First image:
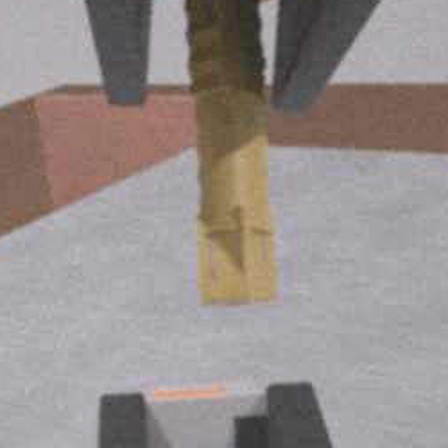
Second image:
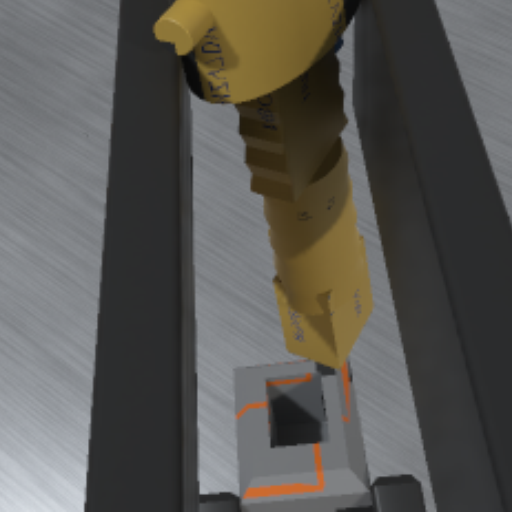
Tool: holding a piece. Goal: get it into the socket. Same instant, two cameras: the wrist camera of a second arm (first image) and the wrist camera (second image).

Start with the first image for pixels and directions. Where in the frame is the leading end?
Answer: (239, 302)
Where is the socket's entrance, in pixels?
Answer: (202, 382)
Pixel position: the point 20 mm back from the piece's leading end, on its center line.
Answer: (232, 162)
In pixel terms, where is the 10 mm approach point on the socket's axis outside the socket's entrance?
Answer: (198, 312)
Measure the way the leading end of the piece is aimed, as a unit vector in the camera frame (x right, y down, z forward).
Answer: [0.06, 1.00, 0.02]
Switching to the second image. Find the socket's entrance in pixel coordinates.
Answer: (296, 408)
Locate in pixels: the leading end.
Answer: (331, 331)
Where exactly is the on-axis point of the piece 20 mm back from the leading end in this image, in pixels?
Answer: (310, 211)
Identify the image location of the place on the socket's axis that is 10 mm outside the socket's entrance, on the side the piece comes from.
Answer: (284, 354)
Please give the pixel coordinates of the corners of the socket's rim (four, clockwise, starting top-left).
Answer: (265, 378), (320, 372), (329, 441), (270, 447)
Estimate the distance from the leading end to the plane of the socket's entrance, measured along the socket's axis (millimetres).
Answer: 11 mm
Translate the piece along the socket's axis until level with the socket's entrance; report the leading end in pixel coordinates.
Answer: (342, 391)
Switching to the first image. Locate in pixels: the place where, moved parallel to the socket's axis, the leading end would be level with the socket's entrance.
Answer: (244, 379)
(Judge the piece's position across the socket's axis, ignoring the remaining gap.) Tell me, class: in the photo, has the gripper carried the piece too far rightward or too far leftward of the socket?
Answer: It has carried it too far rightward.
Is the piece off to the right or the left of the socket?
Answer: It's off to the right.
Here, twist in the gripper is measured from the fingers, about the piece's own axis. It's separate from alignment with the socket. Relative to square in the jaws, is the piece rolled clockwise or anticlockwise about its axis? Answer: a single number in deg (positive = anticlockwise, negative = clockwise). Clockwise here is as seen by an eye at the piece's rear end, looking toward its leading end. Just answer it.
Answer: -31
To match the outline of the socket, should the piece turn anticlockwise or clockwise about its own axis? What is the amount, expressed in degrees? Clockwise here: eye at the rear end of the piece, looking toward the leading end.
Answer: Anticlockwise, 31 degrees
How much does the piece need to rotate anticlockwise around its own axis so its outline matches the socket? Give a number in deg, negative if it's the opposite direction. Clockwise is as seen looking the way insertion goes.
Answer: 31
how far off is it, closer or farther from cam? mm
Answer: farther, 2 mm
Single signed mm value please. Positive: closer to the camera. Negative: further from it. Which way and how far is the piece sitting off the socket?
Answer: -2
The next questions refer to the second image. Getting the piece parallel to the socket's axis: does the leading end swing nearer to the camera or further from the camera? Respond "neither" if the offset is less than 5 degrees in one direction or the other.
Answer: neither
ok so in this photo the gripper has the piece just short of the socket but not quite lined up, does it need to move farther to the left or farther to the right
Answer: farther to the left
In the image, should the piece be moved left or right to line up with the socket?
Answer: Left
